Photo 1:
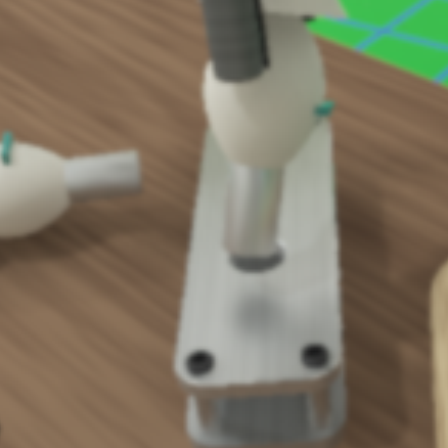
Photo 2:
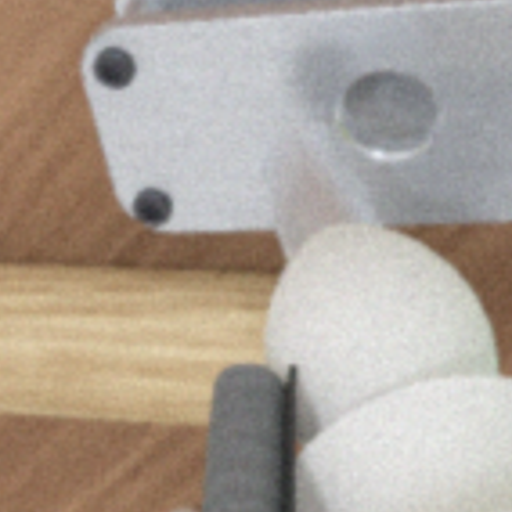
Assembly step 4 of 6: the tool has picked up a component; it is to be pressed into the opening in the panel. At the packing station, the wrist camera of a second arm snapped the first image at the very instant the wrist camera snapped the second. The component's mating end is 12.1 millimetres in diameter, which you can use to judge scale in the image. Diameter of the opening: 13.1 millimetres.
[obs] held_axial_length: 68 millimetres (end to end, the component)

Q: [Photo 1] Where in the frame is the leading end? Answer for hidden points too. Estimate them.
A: [248, 249]

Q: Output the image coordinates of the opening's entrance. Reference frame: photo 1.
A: [257, 253]

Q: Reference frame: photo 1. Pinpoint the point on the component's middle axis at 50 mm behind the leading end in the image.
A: [271, 19]

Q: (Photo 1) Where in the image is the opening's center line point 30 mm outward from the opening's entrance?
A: [243, 144]

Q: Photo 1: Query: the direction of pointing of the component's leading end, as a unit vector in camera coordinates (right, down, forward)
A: [-0.11, 0.97, 0.22]

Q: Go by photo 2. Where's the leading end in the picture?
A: [300, 156]

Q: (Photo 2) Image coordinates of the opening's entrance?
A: [388, 115]

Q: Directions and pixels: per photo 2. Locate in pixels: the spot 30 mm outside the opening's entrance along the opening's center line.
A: [357, 257]

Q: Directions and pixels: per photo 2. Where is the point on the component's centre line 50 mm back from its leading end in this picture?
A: [419, 461]

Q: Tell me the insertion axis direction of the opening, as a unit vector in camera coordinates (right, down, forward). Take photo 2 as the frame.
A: [0.22, -0.60, 0.77]

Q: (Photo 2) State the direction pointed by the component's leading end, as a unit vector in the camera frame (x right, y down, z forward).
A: [-0.20, -0.67, 0.72]

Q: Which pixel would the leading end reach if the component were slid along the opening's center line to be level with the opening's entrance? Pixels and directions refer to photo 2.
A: [312, 116]

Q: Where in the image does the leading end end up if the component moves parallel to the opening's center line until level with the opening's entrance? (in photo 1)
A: [253, 282]

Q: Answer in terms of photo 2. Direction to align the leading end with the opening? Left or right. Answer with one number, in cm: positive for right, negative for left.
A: +1.0

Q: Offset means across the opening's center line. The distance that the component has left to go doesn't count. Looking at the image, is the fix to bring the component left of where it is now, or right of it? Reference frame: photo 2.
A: The fix is to bring it right.

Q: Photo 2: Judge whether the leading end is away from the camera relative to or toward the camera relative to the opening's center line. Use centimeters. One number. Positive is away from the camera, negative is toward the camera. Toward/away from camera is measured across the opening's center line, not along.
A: +0.3

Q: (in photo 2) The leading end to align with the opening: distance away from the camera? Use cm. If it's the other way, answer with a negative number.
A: -0.3

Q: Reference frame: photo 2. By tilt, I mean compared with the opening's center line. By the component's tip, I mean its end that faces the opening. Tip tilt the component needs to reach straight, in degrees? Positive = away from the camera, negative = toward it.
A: +2°

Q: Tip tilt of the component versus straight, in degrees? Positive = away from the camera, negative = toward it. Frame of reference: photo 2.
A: -2°

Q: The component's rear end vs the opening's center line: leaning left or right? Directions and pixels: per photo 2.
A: Right

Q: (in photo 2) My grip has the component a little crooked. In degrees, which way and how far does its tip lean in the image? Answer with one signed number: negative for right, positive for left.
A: 25°

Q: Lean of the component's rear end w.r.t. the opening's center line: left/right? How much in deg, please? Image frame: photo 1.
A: Right, 12 degrees

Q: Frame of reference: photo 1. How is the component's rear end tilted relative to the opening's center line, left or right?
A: Right

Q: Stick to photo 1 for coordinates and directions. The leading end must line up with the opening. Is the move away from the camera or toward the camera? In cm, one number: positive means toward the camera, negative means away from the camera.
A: -1.0

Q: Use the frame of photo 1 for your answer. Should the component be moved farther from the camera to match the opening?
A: Yes
